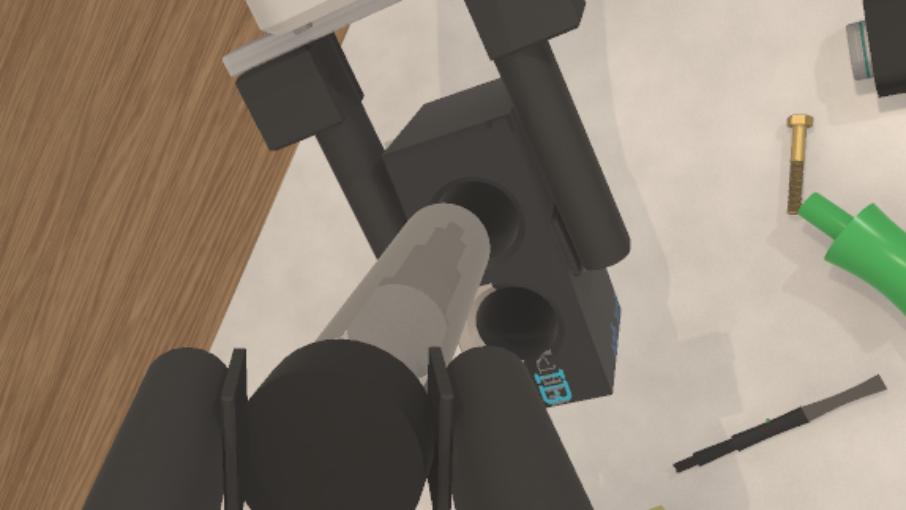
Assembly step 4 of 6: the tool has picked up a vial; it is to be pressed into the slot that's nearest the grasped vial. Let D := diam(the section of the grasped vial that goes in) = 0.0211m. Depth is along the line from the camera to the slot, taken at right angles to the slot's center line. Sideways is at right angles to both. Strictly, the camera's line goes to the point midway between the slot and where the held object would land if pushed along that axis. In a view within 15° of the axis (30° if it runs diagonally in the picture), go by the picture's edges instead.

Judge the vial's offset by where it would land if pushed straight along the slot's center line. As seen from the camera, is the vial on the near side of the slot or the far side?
near
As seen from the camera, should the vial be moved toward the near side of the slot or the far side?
far
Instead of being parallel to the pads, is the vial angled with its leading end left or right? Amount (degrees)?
14 degrees right
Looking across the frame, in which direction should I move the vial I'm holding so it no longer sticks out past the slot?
To the right.
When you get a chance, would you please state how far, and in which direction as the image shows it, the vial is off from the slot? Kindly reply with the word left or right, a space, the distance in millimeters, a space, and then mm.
left 4 mm
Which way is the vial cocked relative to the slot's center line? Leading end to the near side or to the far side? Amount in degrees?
10 degrees to the far side
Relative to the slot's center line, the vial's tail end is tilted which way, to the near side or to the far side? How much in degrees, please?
10 degrees to the near side
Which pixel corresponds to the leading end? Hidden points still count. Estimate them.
[445, 246]
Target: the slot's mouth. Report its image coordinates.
[475, 224]
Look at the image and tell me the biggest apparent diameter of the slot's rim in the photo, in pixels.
85
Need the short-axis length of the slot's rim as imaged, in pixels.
77
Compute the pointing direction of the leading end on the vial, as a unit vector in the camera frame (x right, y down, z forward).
[0.23, -0.23, 0.95]
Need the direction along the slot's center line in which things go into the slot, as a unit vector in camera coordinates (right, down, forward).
[0.29, -0.38, 0.88]
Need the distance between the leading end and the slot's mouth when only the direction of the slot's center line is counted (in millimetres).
31
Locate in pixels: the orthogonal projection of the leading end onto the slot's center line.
[452, 272]
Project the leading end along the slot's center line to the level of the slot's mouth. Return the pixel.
[468, 200]
